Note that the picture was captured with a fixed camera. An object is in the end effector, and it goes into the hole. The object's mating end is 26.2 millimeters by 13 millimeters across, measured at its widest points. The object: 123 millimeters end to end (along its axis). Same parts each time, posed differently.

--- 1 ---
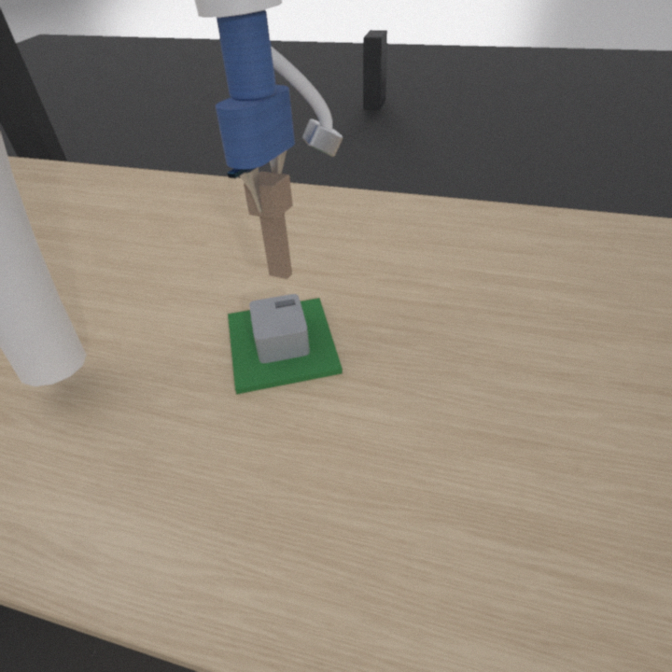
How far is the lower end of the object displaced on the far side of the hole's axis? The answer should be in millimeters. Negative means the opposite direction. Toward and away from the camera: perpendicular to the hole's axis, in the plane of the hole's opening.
2.1

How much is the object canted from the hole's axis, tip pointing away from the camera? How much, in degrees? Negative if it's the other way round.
-5

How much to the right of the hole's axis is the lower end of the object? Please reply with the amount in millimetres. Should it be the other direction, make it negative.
0.0

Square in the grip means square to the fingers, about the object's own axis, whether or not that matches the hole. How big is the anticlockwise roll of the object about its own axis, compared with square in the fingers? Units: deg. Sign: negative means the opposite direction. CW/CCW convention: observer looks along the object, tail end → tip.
0

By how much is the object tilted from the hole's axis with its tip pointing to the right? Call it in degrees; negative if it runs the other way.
0

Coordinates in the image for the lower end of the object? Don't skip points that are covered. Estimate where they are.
(280, 274)

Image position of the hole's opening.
(285, 303)

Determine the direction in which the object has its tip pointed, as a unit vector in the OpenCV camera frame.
[0.06, 0.78, 0.63]

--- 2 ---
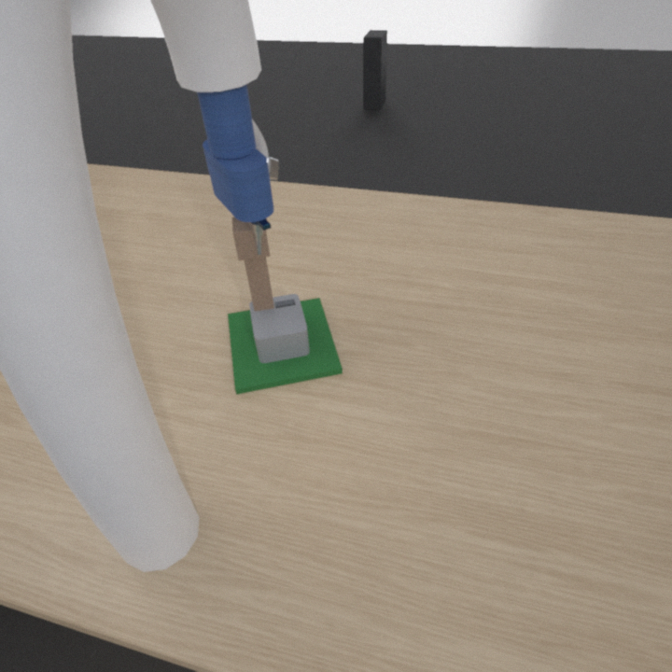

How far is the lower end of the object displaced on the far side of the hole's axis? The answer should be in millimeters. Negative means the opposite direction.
-1.1

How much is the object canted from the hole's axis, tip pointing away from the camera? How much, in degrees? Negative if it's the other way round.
-2

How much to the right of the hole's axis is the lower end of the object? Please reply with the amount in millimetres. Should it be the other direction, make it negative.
-27.7

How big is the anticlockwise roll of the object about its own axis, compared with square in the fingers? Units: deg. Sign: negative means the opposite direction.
-21

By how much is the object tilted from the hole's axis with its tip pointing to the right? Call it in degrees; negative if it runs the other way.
0

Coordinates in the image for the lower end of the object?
(264, 306)

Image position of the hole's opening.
(285, 303)

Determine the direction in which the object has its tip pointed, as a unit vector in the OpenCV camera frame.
[0.05, 0.74, 0.67]

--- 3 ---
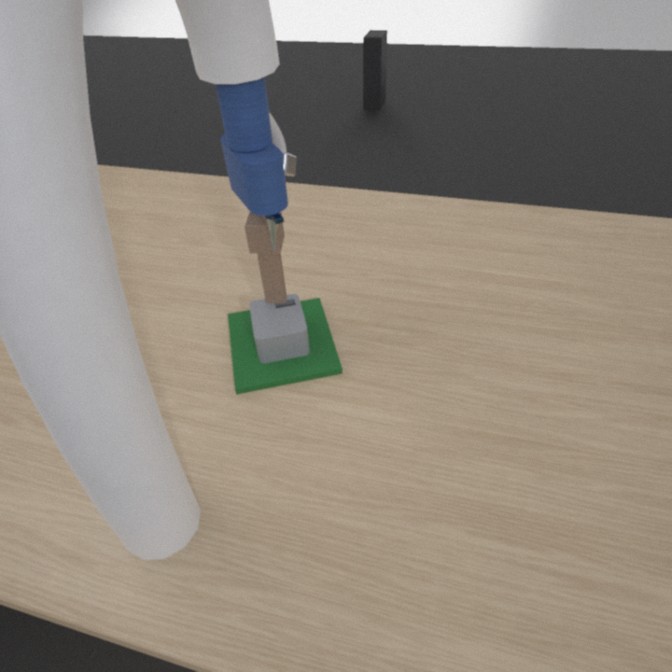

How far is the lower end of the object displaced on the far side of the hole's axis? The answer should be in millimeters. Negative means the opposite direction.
5.8

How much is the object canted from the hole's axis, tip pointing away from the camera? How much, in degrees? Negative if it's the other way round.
0

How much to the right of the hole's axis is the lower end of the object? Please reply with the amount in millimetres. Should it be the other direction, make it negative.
-10.4

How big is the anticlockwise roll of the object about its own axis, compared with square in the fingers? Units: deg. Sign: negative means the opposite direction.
-31

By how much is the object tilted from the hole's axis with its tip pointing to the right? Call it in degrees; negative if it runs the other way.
0

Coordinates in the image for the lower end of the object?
(276, 300)

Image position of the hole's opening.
(285, 303)

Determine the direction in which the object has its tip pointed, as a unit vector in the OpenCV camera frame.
[0.04, 0.72, 0.69]

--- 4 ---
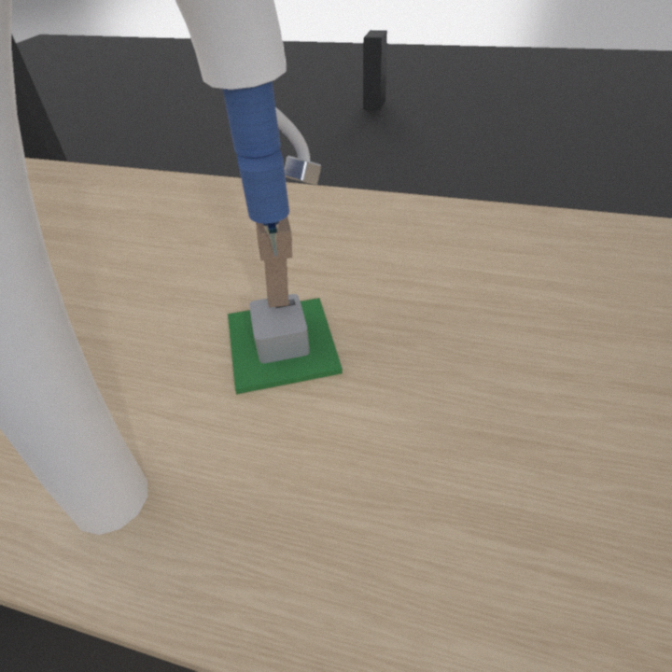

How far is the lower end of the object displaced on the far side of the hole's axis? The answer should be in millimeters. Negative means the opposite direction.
-0.6

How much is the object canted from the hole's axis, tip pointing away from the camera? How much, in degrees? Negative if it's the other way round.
4

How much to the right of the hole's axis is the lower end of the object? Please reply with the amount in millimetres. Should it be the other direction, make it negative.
-8.8

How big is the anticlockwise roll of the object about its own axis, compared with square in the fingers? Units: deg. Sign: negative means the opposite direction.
0

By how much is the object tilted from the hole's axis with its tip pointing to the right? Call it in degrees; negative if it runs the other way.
-4

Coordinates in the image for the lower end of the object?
(278, 303)

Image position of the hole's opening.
(285, 303)

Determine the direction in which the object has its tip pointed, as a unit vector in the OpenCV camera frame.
[-0.04, 0.68, 0.74]

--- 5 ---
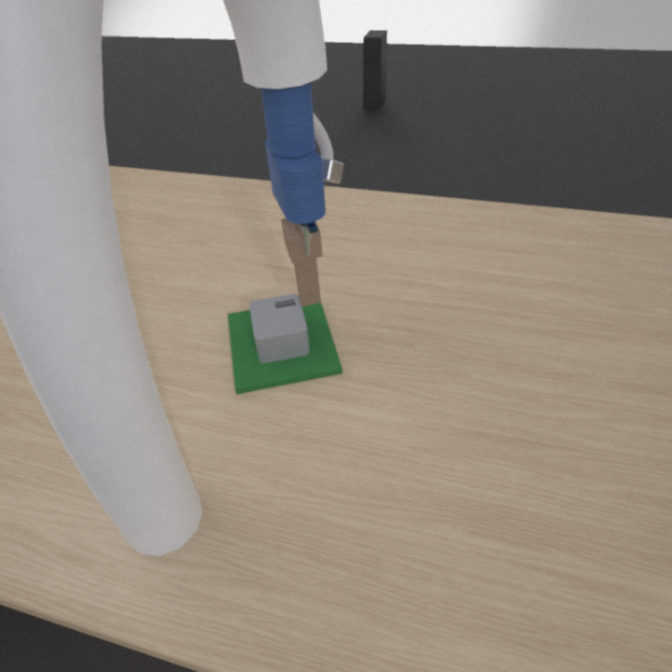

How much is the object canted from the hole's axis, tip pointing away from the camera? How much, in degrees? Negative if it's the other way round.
6

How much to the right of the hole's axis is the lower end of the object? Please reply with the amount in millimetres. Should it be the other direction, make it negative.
33.0

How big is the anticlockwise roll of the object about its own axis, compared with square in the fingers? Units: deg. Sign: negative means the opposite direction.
-3

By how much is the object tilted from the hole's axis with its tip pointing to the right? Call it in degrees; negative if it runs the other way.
1

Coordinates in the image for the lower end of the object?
(310, 301)

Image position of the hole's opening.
(285, 303)

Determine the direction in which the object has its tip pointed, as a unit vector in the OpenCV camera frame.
[0.05, 0.64, 0.77]

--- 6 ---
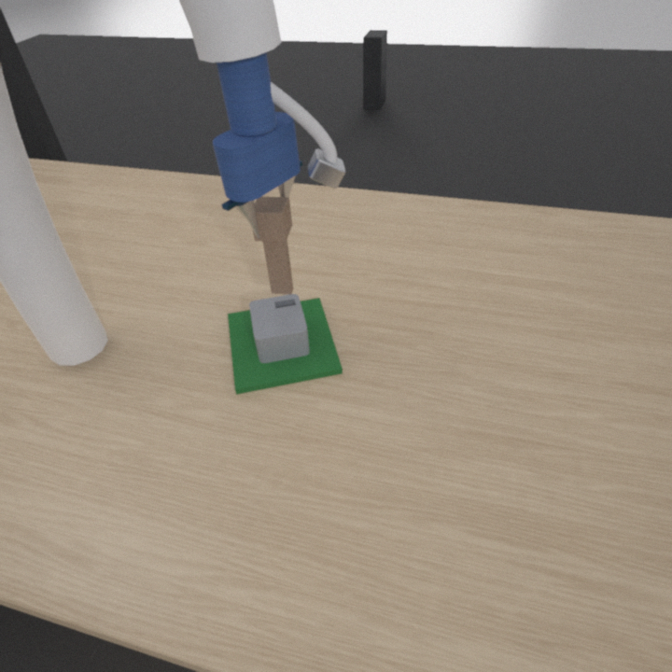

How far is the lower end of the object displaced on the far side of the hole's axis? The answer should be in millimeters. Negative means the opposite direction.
2.1

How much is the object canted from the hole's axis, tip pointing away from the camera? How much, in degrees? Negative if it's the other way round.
0

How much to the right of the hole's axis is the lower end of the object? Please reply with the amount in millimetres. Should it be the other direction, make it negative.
-0.8

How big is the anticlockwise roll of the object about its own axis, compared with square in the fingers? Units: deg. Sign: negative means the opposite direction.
30

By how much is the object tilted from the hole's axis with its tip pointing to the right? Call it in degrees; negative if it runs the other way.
0

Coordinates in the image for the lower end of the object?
(282, 290)

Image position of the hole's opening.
(285, 303)

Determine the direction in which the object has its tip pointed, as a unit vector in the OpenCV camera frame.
[0.04, 0.72, 0.69]

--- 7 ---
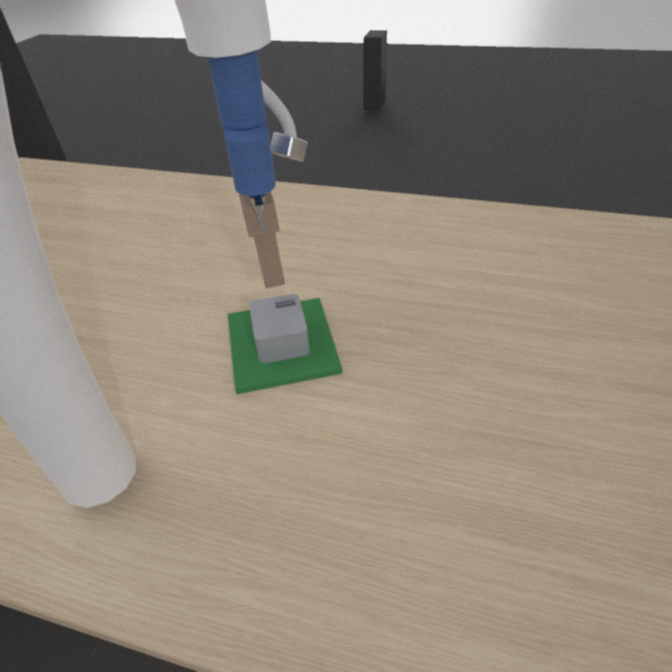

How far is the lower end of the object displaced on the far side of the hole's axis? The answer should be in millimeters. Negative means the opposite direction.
17.2

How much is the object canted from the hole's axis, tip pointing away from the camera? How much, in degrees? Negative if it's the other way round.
0

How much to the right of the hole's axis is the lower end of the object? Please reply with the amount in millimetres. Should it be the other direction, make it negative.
-9.4

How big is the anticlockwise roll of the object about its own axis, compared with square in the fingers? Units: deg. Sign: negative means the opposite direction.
1

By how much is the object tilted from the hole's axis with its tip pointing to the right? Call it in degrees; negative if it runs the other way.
2

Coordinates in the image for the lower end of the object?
(274, 283)

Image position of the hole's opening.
(285, 303)

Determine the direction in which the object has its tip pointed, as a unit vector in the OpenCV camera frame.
[0.08, 0.71, 0.70]

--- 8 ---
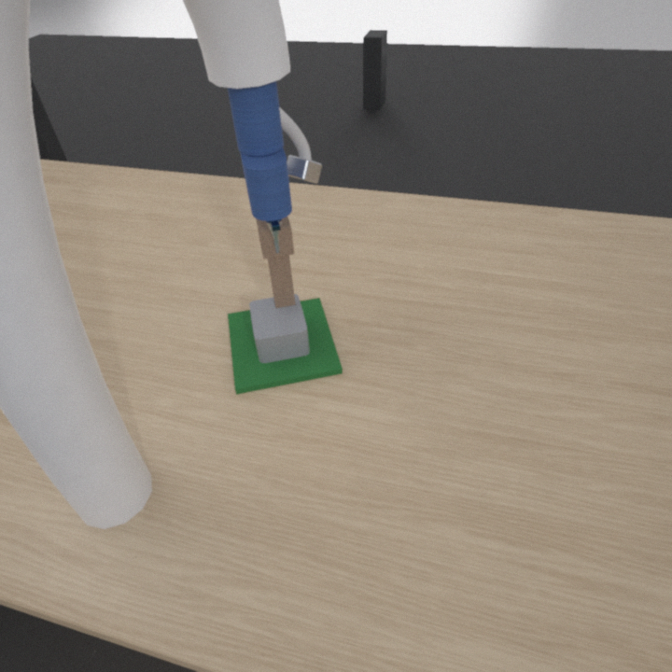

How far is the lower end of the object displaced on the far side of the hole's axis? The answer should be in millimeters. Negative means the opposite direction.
0.0

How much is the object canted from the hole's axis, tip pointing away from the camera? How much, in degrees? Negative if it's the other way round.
0

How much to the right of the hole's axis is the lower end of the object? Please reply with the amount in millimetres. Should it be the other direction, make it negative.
0.0

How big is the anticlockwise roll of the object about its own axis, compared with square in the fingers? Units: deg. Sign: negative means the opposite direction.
0

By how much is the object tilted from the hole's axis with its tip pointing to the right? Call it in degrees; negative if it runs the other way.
0

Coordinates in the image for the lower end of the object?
(285, 303)

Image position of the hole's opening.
(285, 303)

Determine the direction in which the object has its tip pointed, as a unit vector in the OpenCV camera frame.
[0.04, 0.72, 0.69]
